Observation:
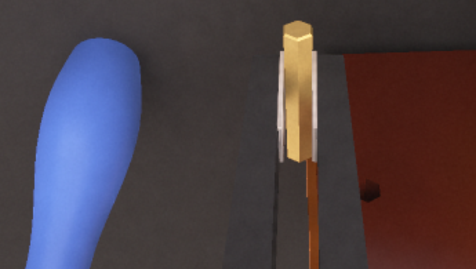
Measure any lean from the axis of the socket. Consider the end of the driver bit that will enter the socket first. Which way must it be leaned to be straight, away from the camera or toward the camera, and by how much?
Away from the camera, 2°

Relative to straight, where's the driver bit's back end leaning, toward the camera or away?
It's leaning away from the camera.

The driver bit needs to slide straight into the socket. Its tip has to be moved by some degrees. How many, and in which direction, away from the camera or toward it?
2 degrees, away from the camera.

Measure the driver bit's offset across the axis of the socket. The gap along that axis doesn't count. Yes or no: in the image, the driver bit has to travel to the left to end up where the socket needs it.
No

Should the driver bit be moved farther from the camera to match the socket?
No

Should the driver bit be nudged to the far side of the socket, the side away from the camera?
No

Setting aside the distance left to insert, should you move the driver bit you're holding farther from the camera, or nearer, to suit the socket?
Nearer
